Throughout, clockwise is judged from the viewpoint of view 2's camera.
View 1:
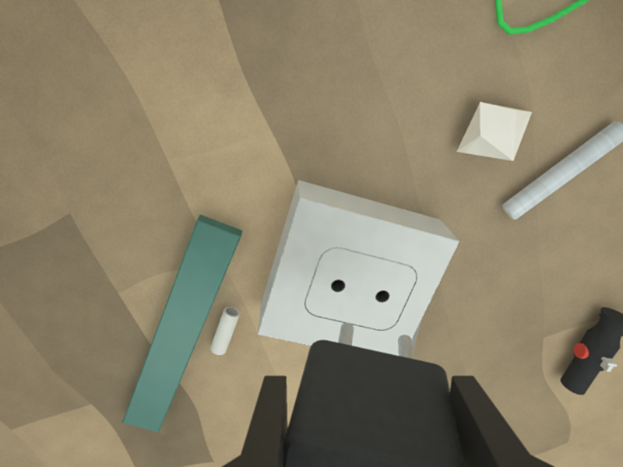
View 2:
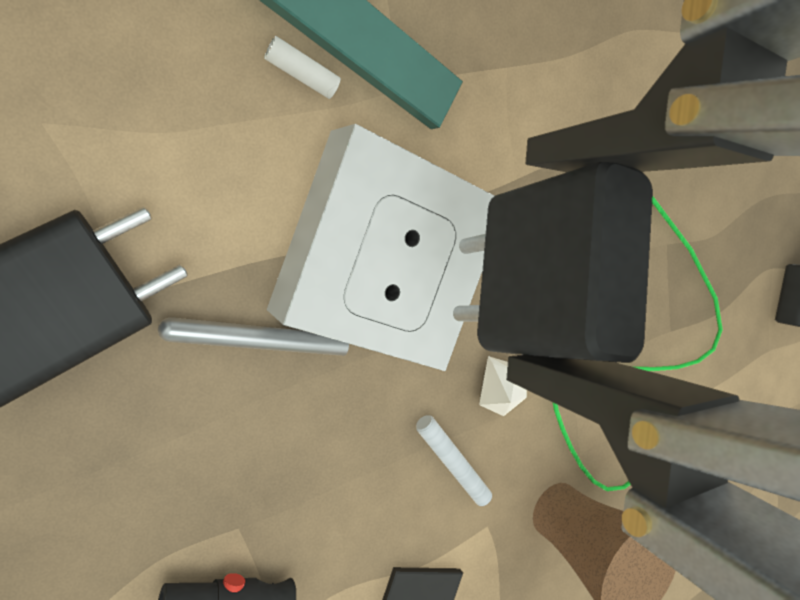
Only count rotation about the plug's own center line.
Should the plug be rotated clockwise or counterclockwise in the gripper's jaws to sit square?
counterclockwise
